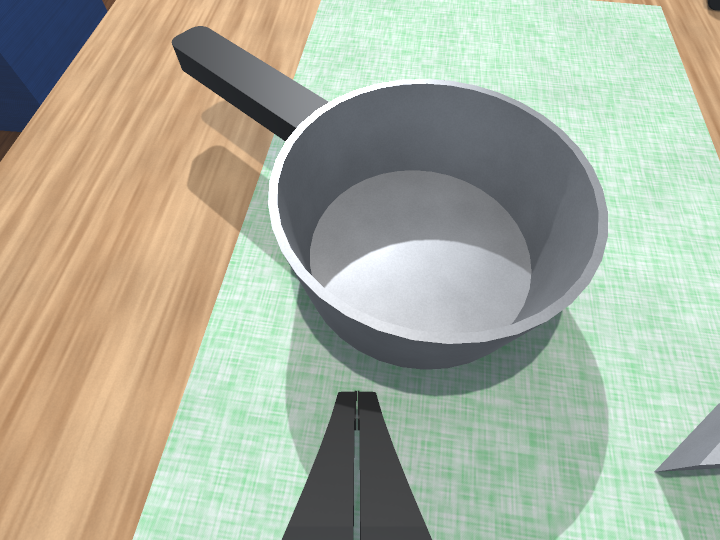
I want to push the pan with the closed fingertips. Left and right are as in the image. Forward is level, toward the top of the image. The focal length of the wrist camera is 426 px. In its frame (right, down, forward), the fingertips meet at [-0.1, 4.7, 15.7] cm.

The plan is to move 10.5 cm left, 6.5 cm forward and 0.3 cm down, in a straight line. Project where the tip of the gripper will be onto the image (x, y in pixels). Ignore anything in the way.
[123, 250]

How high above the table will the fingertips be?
1.8 cm

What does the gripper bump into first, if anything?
Nothing
